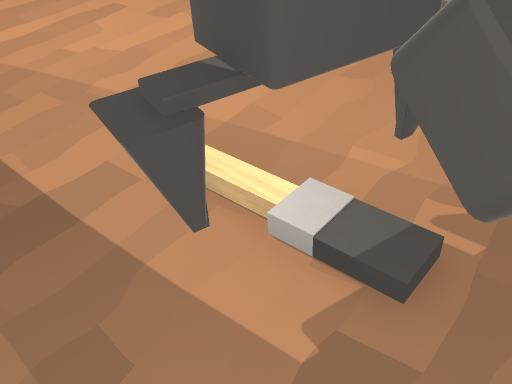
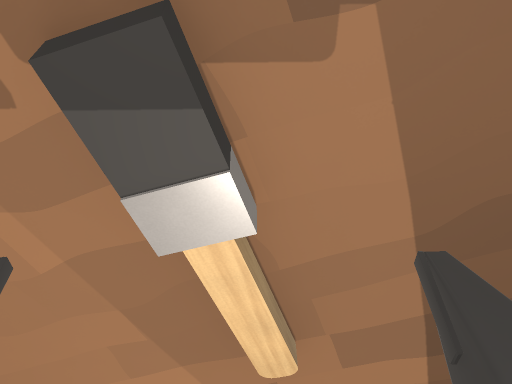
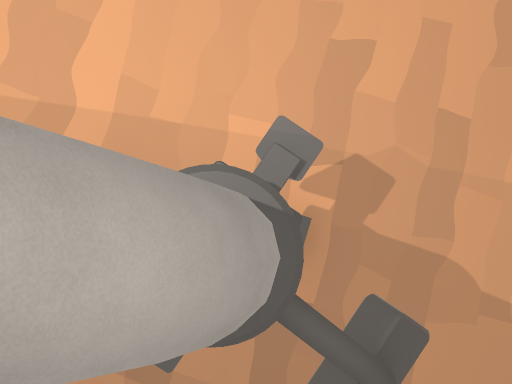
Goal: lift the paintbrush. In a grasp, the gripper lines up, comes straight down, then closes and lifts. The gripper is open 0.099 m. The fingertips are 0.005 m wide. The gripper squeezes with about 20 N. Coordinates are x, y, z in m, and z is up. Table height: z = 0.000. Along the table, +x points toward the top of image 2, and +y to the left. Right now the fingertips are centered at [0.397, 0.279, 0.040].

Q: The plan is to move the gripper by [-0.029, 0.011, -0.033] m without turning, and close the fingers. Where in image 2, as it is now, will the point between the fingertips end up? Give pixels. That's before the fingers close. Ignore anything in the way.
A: [191, 243]

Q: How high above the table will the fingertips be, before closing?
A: 0.007 m

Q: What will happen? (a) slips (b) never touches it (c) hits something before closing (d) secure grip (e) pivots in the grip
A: d
